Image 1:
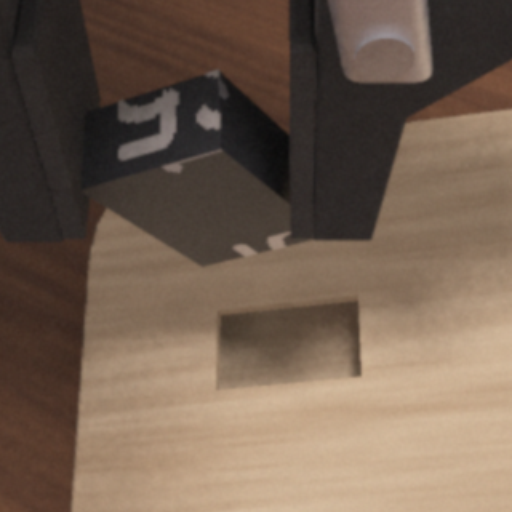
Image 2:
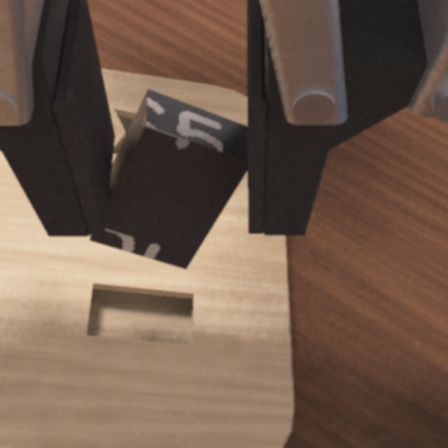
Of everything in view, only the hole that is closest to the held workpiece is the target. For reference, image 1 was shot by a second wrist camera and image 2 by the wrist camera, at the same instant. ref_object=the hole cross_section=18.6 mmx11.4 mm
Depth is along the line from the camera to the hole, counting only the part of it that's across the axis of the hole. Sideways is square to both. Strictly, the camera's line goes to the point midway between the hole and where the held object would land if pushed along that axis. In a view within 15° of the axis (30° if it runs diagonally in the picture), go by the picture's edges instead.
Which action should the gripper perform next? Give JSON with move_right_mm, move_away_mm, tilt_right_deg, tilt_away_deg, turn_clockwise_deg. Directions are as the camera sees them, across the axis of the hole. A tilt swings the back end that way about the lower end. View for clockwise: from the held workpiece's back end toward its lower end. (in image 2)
{"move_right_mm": 2.3, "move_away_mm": 3.3, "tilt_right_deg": -15, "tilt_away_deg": -8, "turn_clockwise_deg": 0}
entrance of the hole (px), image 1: [287, 342]
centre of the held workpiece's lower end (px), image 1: [262, 217]
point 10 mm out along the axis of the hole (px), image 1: [270, 307]
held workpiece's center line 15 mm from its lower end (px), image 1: [191, 163]
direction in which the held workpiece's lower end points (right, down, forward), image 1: [0.44, 0.29, 0.85]
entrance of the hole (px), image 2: [142, 313]
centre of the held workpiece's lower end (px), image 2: [139, 236]
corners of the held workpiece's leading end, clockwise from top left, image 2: [93, 203], [186, 232], [186, 269], [89, 240]
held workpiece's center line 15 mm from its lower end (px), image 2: [177, 166]
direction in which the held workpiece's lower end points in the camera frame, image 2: [-0.45, 0.63, 0.63]
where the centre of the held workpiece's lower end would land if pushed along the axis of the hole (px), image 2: [126, 327]
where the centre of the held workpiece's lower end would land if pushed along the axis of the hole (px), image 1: [306, 317]
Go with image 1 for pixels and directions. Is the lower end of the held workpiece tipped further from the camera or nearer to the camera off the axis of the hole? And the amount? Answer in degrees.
0.7 degrees further
